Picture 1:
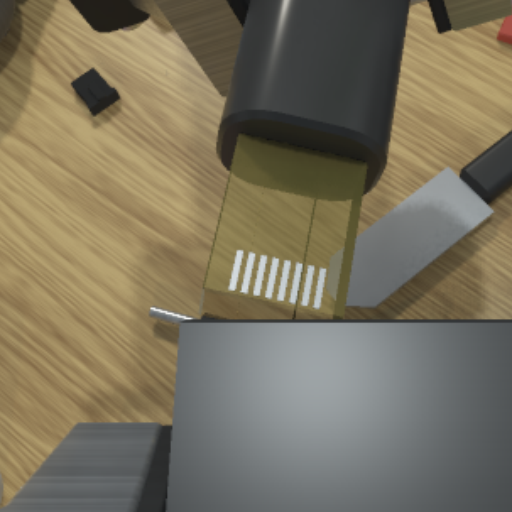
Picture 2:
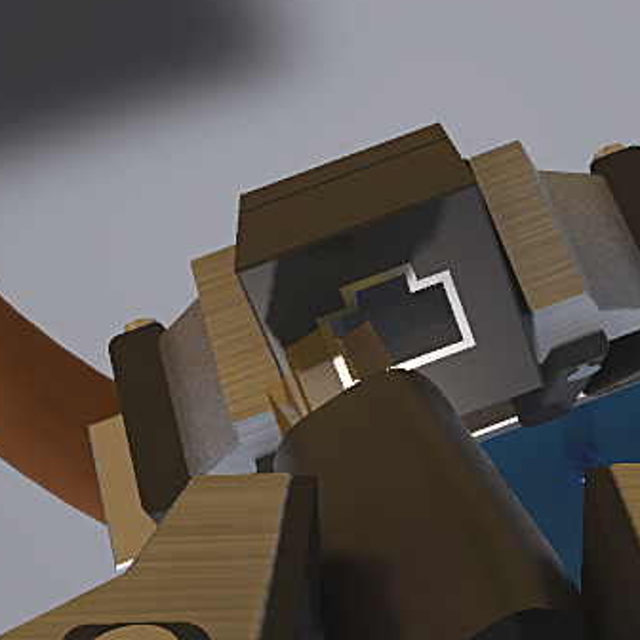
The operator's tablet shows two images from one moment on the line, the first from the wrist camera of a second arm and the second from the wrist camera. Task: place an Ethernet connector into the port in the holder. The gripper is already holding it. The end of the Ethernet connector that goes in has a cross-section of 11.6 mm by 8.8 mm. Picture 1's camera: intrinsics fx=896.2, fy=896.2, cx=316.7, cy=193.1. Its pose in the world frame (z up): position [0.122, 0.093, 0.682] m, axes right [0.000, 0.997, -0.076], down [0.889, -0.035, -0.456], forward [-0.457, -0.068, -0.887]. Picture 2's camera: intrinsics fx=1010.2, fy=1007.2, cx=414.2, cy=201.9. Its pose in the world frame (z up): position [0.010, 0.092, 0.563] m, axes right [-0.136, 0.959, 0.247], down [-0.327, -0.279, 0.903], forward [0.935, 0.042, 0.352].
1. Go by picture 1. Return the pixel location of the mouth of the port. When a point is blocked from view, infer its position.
(354, 367)
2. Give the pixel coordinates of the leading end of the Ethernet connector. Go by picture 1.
(268, 317)
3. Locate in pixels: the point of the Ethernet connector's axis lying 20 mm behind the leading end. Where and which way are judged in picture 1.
(307, 116)
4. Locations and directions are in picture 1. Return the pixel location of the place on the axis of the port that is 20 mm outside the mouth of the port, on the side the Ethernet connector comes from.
(350, 154)
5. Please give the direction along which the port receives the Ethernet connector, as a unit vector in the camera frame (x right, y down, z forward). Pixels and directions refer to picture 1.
[0.00, 0.89, -0.46]
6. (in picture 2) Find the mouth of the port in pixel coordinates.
(396, 331)
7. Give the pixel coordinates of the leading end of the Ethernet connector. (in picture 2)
(333, 378)
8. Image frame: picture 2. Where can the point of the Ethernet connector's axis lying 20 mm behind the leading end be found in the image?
(387, 486)
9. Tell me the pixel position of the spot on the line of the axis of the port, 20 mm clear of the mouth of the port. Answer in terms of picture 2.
(425, 439)
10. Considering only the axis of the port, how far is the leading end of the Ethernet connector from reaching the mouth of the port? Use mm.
4 mm
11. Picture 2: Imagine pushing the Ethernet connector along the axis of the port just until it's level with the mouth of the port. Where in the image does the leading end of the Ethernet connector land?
(331, 358)
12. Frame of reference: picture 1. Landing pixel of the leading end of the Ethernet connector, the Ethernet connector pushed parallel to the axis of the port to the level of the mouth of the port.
(266, 366)
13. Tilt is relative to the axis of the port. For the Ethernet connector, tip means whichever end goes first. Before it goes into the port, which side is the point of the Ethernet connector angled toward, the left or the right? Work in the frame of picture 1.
It's angled toward the left.
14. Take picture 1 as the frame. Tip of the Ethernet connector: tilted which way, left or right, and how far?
9° to the left
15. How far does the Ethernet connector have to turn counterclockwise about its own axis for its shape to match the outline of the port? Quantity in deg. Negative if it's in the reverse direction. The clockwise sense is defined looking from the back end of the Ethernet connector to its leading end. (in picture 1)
-10
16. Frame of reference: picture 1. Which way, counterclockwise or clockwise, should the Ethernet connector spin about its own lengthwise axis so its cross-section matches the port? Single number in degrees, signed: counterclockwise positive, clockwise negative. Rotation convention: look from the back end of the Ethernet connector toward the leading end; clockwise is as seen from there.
-10
